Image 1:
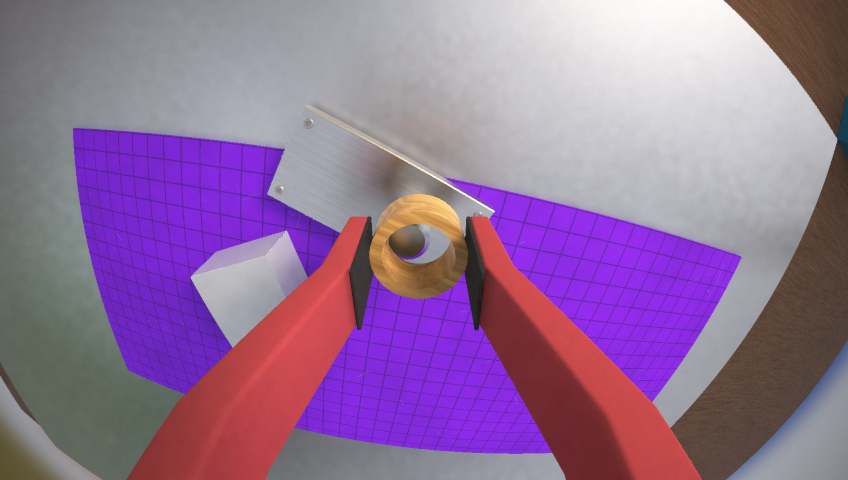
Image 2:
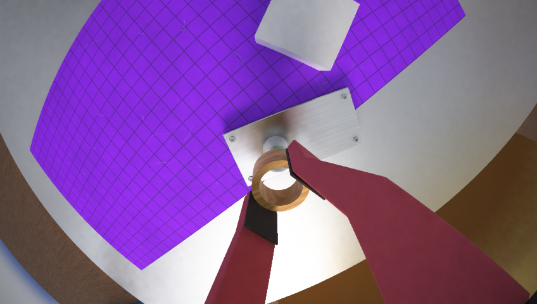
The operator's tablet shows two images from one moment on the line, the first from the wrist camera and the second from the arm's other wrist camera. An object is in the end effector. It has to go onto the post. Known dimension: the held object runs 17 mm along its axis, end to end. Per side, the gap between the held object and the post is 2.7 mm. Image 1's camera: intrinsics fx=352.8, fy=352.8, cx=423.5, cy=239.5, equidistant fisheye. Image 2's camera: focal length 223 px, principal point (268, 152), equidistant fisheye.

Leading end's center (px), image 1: (419, 235)
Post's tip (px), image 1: (406, 241)
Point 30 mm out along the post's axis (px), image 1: (402, 284)
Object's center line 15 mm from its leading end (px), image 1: (418, 254)
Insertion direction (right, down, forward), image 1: [0.00, -0.42, 0.91]
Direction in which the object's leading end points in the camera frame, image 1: [0.00, -0.42, 0.91]
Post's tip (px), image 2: (277, 160)
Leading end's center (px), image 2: (278, 173)
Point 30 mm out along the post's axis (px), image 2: (281, 184)
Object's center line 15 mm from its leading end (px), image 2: (280, 185)
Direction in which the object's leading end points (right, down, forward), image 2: [-0.02, -0.35, 0.94]
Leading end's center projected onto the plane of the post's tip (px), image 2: (278, 170)
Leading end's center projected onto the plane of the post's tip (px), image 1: (419, 230)
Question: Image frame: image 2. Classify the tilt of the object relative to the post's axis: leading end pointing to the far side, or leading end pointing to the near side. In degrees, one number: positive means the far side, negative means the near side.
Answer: 0
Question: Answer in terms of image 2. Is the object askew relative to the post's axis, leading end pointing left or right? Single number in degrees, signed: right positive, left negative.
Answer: 0
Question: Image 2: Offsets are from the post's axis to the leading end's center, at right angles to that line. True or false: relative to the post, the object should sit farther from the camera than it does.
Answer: False
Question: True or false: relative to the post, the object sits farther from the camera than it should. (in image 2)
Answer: True
